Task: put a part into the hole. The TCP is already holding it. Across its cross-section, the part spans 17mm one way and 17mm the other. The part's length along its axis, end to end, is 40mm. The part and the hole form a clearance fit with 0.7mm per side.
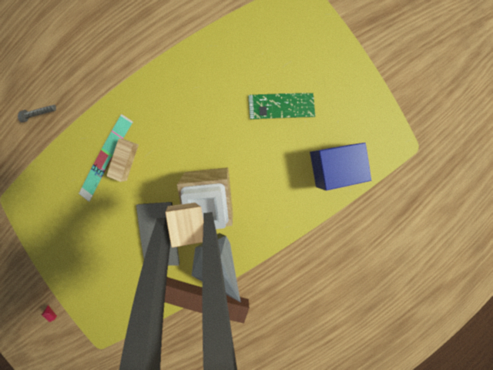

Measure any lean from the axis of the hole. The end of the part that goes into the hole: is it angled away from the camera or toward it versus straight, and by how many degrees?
Away from the camera, 20°

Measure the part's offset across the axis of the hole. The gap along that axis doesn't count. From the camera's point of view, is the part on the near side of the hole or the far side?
The near side.

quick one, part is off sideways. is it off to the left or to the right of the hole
to the left

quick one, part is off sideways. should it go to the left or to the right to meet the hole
to the right

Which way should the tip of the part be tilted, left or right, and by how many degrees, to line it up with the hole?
Right, 5 degrees
